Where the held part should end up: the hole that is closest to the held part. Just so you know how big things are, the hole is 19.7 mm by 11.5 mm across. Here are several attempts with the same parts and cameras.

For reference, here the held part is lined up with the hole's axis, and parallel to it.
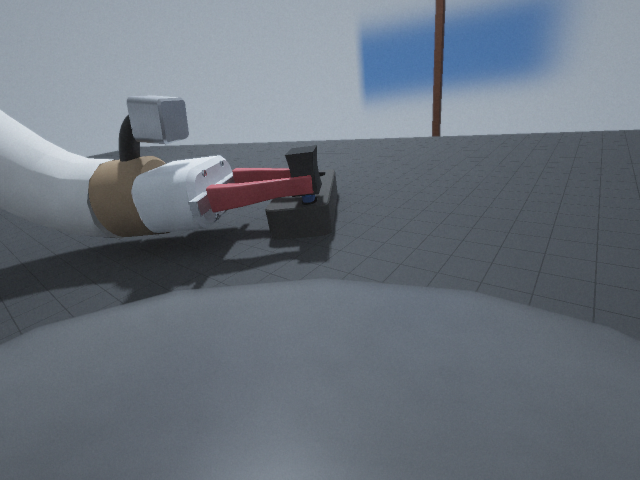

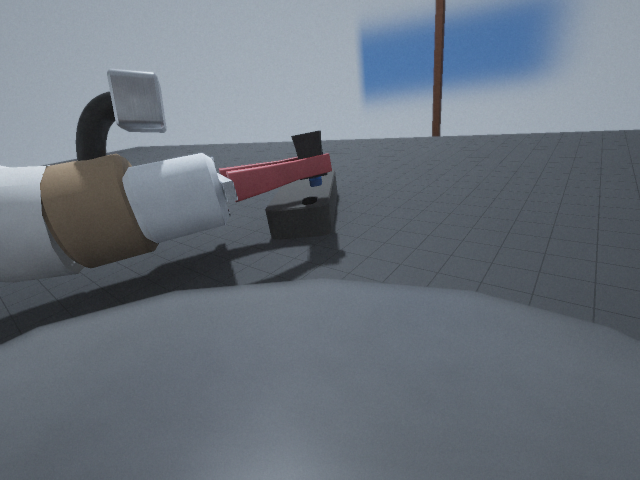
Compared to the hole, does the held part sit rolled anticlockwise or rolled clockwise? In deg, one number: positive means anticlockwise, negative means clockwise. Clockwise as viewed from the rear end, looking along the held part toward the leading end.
4
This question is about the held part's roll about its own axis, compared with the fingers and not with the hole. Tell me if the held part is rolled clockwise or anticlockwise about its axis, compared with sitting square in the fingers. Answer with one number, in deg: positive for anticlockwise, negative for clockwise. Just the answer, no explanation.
-24
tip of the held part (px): [316, 184]

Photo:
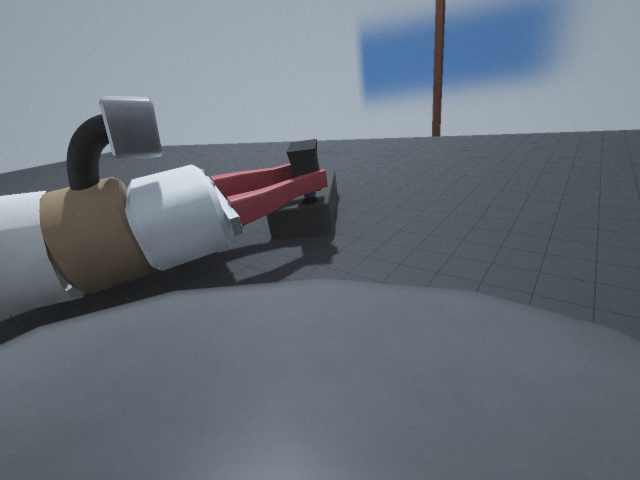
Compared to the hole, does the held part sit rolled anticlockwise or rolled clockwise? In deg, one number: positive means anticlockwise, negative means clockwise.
3
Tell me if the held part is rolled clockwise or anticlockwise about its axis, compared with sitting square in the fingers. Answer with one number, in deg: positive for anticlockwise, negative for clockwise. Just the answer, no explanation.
-29
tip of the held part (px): [310, 194]

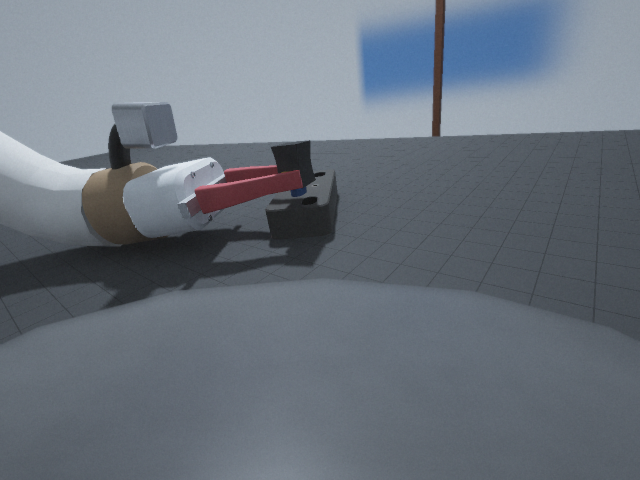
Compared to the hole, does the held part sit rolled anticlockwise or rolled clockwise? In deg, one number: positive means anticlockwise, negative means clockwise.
-12
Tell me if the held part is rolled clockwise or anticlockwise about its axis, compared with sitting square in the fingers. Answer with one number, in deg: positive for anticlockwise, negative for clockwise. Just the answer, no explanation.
-12
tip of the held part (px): [299, 194]
